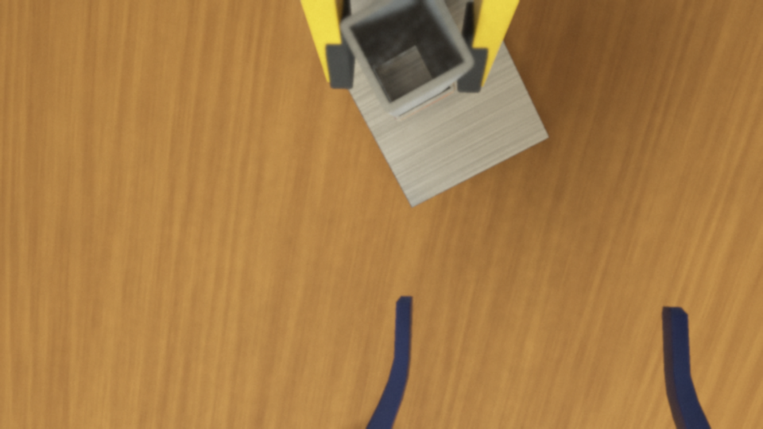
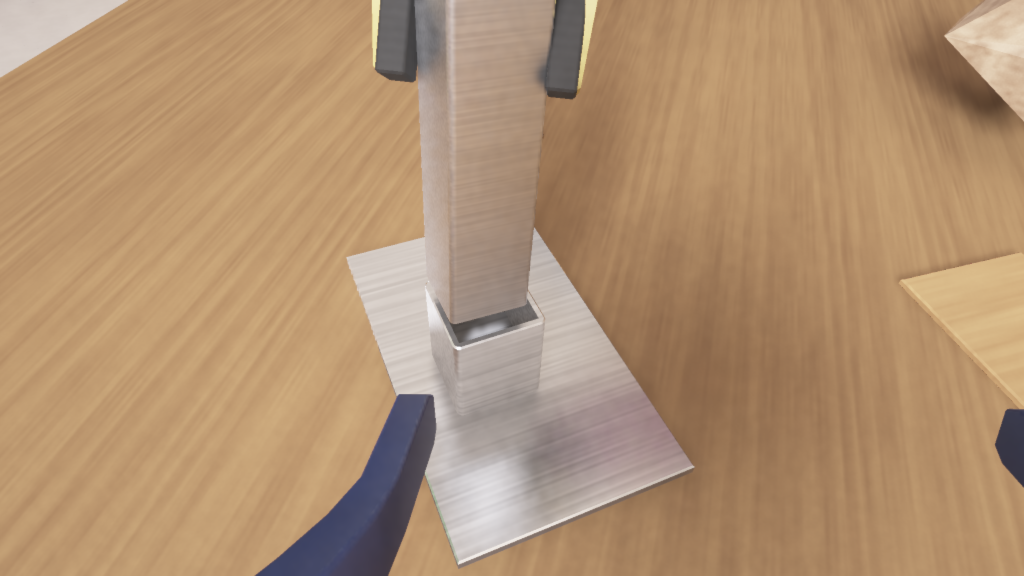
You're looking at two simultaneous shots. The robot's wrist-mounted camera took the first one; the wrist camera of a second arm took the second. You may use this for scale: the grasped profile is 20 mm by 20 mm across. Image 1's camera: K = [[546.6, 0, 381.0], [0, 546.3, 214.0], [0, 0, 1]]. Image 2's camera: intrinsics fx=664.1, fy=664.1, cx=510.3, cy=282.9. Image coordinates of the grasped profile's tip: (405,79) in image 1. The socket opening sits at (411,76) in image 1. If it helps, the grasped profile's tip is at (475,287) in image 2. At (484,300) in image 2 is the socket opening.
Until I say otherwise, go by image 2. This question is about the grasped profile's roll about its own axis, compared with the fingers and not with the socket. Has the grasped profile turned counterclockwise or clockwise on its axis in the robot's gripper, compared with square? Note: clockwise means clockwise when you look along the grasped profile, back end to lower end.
counterclockwise
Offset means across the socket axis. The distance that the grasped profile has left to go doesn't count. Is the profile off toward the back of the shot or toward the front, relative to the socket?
Toward the front
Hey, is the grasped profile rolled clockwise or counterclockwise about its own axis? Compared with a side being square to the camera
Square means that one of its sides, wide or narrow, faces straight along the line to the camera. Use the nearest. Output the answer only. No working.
counterclockwise
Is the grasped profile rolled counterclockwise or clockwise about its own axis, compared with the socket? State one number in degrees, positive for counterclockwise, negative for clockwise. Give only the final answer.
0
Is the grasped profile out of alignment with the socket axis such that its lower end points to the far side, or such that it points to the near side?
near side
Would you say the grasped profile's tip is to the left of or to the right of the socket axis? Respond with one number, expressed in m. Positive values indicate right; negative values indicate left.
-0.0020
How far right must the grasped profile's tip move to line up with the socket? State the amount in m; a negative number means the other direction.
0.0020
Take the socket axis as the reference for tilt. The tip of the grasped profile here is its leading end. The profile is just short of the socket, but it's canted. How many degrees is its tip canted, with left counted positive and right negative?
+2°
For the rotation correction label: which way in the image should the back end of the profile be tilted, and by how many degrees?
Left, 2°
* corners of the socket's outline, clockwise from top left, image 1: (371,63), (423,34), (450,88), (398,116)
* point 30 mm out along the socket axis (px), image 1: (410,74)
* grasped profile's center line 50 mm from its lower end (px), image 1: (406,64)
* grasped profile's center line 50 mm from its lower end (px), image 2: (480,104)
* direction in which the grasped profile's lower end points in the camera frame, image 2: [-0.05, 0.73, 0.68]
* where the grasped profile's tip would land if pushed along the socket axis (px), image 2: (476,303)
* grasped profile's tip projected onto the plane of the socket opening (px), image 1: (405,79)
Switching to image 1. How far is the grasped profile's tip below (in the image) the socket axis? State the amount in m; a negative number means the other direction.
0.0011
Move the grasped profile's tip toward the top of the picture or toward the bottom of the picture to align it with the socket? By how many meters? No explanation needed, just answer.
up, 0.0011 m
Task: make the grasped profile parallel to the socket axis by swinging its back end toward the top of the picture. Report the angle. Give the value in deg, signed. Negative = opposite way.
-4
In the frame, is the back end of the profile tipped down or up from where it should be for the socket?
up
